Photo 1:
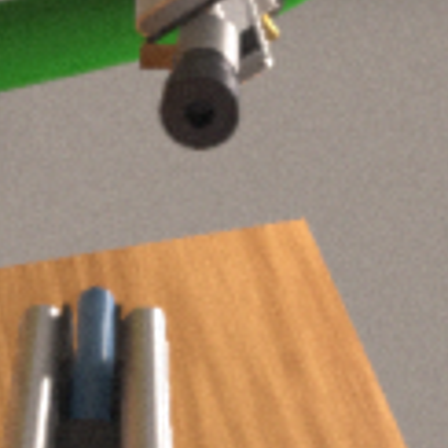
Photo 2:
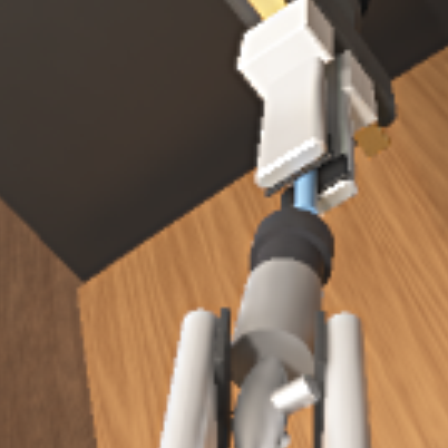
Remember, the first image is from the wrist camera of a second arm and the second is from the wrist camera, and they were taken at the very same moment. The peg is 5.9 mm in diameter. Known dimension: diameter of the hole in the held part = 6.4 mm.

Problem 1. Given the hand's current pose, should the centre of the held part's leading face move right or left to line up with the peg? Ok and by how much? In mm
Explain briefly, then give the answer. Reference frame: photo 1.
Leading end at (199, 113), peg at (95, 301)
Gap along the axis ≈ 51.5 mm
Pushed straight on, it lands at (217, 245)
Its miss has a component of 123.4 px right
Scale that way ≈ 6.18 px/mm
Offset = 123.4 / 6.18 = 20.0 mm
Answer: Left, 20.0 mm

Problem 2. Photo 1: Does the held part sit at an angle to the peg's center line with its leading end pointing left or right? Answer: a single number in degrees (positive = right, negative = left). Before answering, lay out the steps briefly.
Leading end at (199, 113)
50 mm back along its center line: (208, 35)
If it were straight, that would be at (187, 31)
The difference has a component of 20.0 px right
At about 4.09 px/mm, that's 20.0 / 4.09 = 4.9 mm
Its back end leans asin(4.9 / 50) = 6° that way, so its leading end points left
Answer: -6

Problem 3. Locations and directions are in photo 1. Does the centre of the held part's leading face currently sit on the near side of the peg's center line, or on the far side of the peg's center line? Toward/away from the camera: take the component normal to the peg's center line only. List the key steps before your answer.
Photo 1: leading end at (199, 113), peg at (95, 301)
Photo 2: leading end at (294, 243), peg at (305, 215)
Let g be the gap along the axis, d the offset away from photo 1's camera, and s the offset to the right in photo 1
s ≈ 20.0 mm
In photo 1 it looks 39.0 mm out along the axis: 0.56 g - 0.82 d + 0.08 s = 39.0
In photo 2 it looks 5.9 mm out along the axis: 0.49 g + 0.47 d - 0.73 s = 5.9
Solving: g = 51.7 mm, d = -10.3 mm
Answer: Near side

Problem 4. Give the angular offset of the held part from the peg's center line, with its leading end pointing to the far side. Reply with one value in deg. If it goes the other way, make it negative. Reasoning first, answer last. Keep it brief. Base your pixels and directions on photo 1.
Leading end at (199, 113)
50 mm back along its center line: (208, 35)
If it were straight, that would be at (187, 31)
The difference has a component of 3.5 px to the far side
At about 3.81 px/mm, that's 3.5 / 3.81 = 0.9 mm
Its back end leans asin(0.9 / 50) = 1° that way, so its leading end points to the near side
Answer: -1

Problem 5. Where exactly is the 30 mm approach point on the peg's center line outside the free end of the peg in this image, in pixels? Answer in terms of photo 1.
(100, 212)

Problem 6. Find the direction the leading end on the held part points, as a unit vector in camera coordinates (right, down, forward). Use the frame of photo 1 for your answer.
[-0.10, 0.56, -0.82]

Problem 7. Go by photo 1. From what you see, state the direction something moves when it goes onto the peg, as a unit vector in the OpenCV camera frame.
[0.00, 0.58, -0.82]

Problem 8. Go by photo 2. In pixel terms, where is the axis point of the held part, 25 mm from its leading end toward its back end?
(282, 305)

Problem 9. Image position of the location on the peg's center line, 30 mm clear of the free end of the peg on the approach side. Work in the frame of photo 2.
(304, 277)

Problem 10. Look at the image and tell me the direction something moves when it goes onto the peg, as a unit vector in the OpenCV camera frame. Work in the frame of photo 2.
[0.01, -0.61, 0.79]

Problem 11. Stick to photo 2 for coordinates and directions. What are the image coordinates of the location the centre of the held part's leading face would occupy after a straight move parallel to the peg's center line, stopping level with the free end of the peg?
(298, 138)
